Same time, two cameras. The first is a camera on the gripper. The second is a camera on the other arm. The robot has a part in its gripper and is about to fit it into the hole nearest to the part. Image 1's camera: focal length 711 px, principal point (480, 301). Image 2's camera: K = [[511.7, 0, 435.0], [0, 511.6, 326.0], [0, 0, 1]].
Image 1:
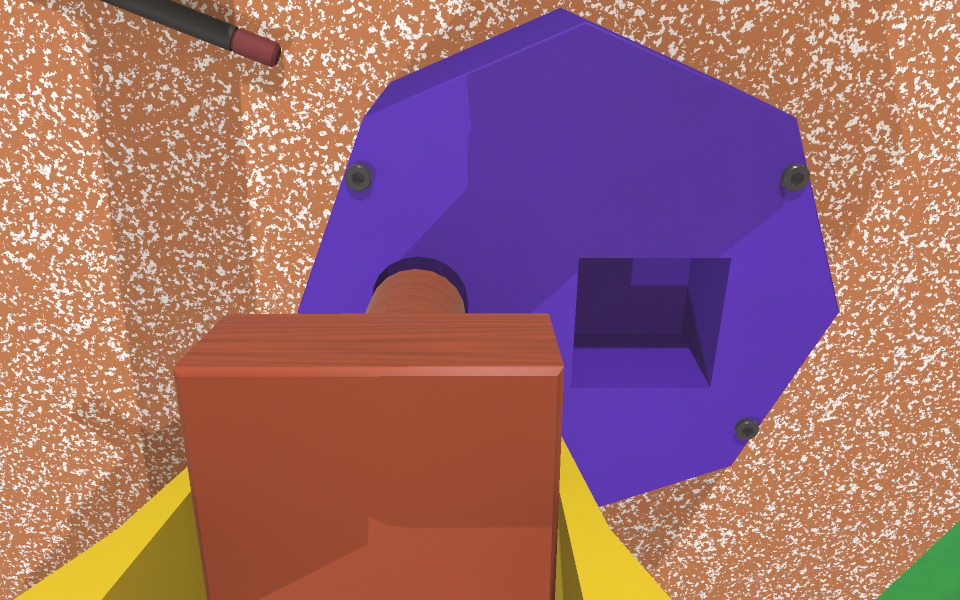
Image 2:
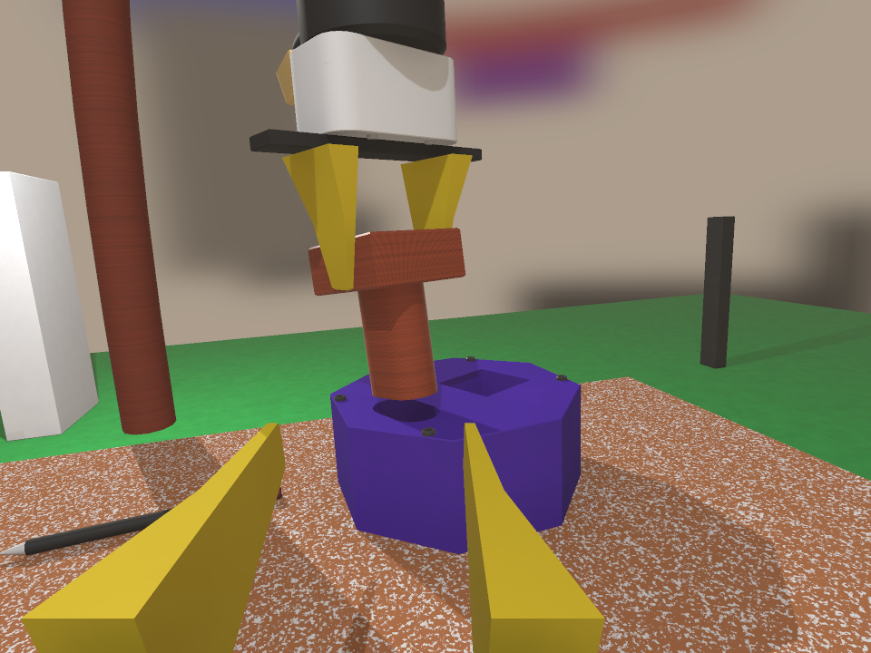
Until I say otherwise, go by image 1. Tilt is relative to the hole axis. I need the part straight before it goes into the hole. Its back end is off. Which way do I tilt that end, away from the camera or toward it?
Away from the camera.
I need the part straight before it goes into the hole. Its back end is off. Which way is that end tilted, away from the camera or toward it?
Toward the camera.
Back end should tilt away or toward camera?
away
